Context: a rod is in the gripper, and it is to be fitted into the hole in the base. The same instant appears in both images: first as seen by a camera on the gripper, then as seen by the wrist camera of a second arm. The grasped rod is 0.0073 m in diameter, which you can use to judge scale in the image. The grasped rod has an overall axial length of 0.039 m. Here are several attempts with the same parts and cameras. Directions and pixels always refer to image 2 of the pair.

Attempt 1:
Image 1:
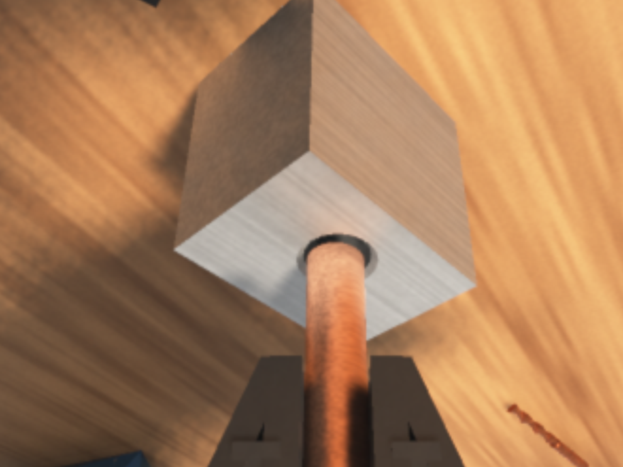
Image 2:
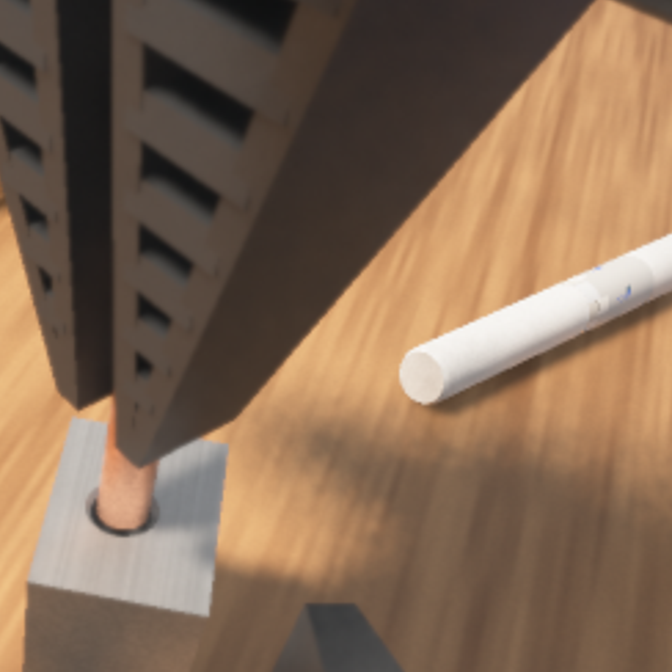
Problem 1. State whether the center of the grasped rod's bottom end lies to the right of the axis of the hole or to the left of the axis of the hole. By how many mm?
0.1 mm right
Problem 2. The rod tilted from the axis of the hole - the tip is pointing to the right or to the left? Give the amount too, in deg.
0.2° right

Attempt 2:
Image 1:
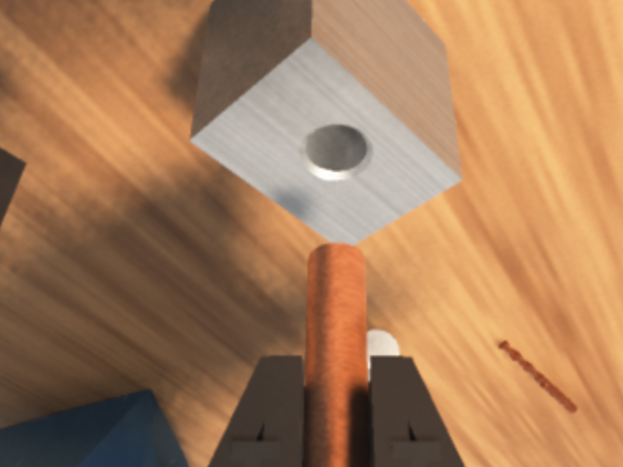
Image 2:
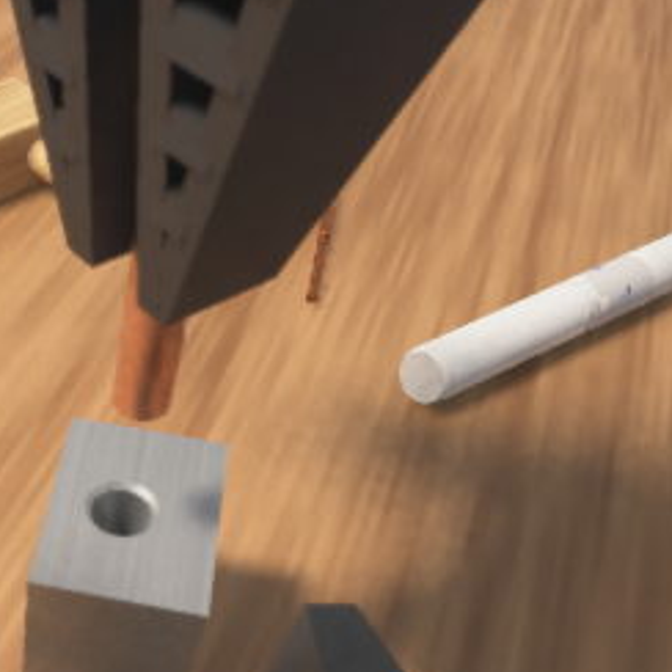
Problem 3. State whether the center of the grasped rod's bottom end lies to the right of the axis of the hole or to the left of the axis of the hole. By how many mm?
0.0 mm
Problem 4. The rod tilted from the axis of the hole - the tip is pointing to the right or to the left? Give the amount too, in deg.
0.0°

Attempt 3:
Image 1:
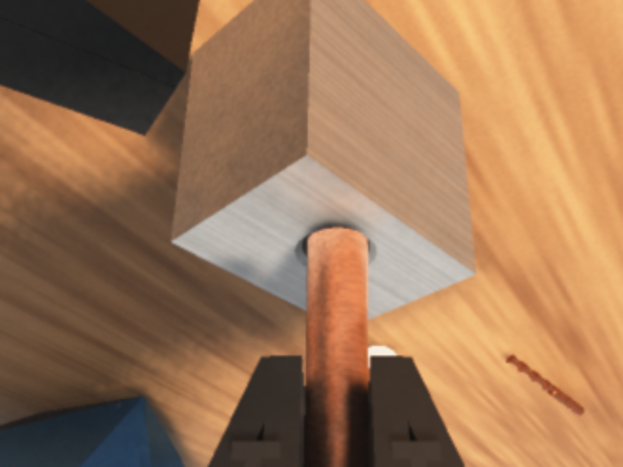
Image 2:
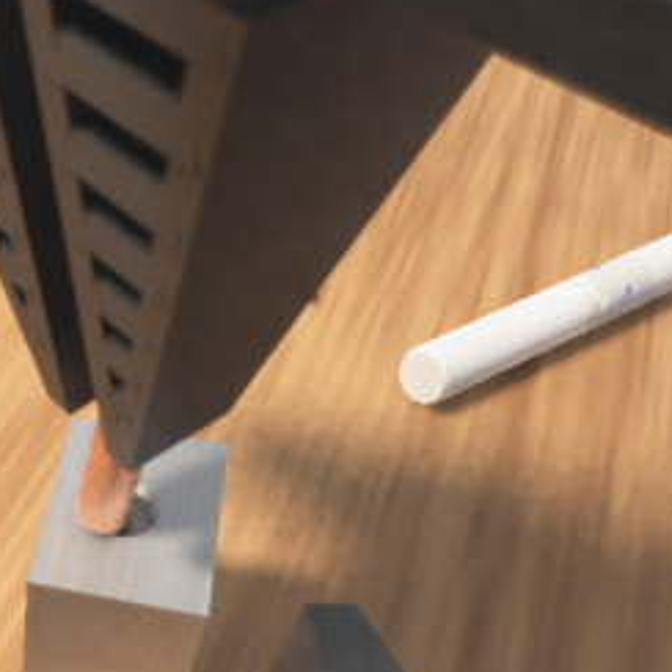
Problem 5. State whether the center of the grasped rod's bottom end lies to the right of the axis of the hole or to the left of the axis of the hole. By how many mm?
2.8 mm left
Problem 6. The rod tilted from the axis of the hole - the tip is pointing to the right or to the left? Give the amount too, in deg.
5.5° left
